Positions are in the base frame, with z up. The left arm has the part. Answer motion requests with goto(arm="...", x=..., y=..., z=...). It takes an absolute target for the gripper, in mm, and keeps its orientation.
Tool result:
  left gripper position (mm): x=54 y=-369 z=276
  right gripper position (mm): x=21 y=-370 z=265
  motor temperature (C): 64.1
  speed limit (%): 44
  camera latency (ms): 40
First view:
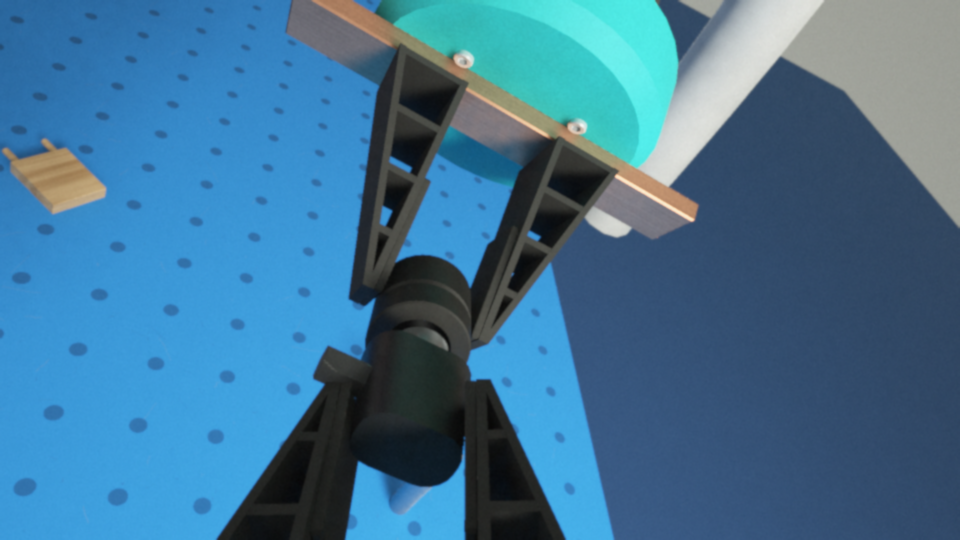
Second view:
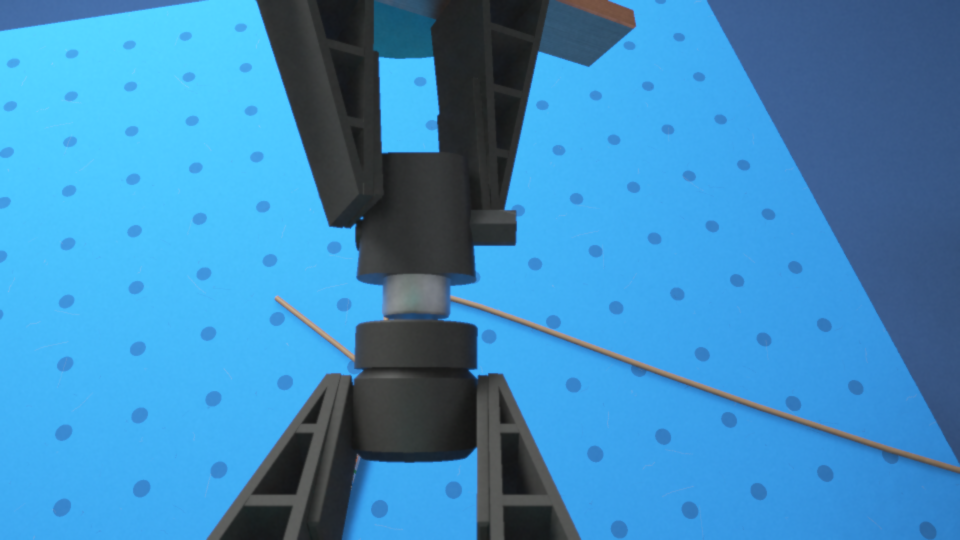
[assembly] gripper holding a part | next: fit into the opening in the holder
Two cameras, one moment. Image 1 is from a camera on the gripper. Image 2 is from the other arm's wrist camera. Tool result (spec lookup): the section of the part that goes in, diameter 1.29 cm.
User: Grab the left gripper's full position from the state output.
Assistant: x=54 y=-369 z=276

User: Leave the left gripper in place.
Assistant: goto(arm="left", x=54, y=-369, z=276)
